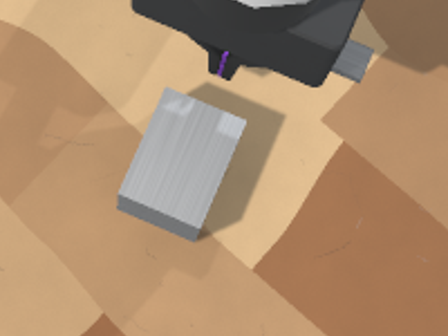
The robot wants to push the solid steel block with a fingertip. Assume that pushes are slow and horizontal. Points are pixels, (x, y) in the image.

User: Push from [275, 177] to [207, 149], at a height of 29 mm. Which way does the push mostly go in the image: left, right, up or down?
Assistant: left

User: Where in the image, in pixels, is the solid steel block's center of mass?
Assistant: [180, 166]

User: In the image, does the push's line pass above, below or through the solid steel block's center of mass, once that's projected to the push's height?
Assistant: Above it

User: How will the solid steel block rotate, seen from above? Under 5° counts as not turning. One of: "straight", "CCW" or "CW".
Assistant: CCW
